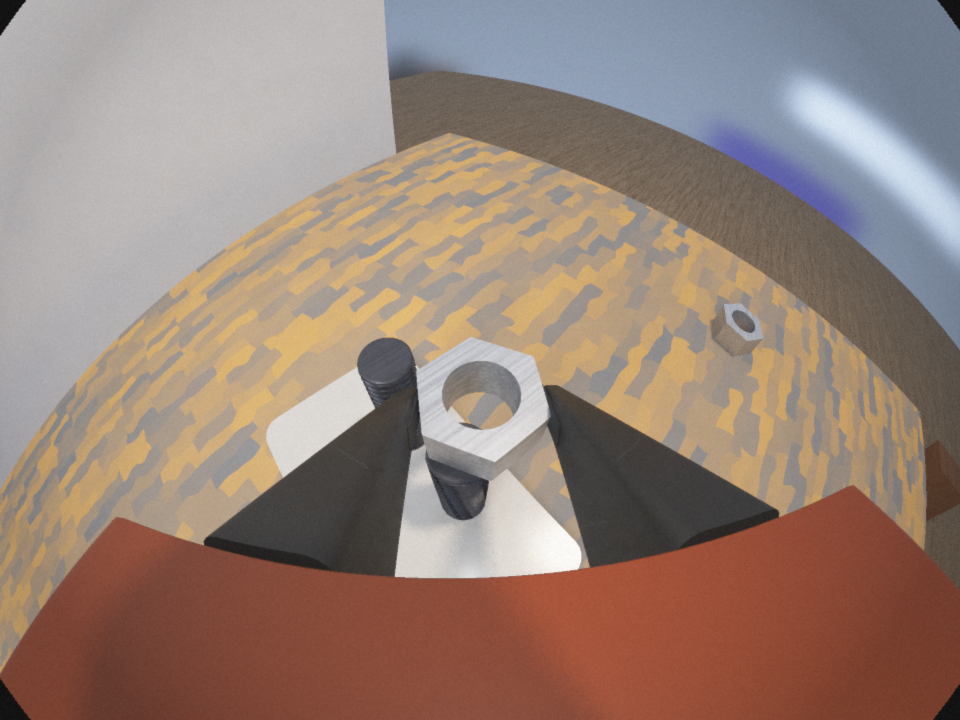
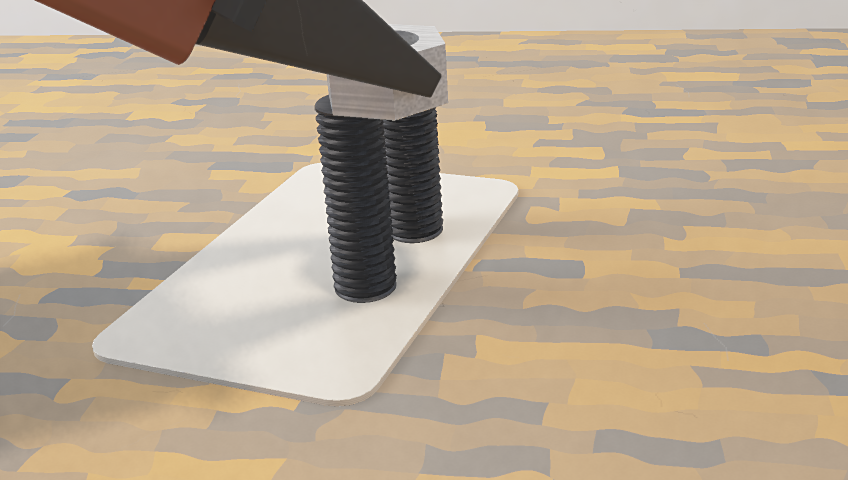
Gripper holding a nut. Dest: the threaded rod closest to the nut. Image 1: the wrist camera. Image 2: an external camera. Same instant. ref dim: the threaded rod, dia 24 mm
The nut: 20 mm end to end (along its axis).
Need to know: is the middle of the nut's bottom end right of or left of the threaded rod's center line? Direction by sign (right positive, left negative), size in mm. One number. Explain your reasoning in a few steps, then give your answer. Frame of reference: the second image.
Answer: Bottom at [387, 99], threaded rod at [348, 101]
Gap along the axis ≈ 0.2 mm
Pushed straight on, it lands at [387, 99]
Its miss has a component of 39.0 px right
Scale that way ≈ 2.94 px/mm
Offset = 39.0 / 2.94 = 13.3 mm
So: 13.3
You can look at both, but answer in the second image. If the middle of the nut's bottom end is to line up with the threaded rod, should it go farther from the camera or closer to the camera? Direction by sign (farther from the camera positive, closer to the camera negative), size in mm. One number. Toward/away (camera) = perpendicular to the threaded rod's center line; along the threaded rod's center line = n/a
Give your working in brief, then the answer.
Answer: The second image: bottom at [387, 99], threaded rod at [348, 101]
The first image: bottom at [480, 421], threaded rod at [459, 451]
Let g be the gap along the axis, d the offset away from the second image's camera, and s the offset to the right in the second image
s ≈ 13.3 mm
In the second image it looks -0.5 mm out along the axis: 0.95 g + 0.32 d - 0.01 s = -0.5
In the first image it looks 8.1 mm across the axis (right is positive): -0.86 d + 0.5 s = 8.1
Solving: g = 0.2 mm, d = -1.7 mm
So: 1.7
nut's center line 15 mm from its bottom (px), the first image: [481, 401]
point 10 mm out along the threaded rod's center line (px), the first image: [458, 440]
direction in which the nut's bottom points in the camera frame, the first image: [-0.03, 0.58, 0.81]
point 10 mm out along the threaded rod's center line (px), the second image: [345, 72]
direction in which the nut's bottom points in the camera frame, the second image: [0.06, 0.89, 0.45]
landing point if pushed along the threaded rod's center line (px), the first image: [480, 422]
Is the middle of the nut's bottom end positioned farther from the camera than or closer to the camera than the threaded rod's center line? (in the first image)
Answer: farther
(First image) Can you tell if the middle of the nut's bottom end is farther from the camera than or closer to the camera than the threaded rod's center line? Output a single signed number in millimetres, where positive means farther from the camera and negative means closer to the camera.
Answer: 11.3
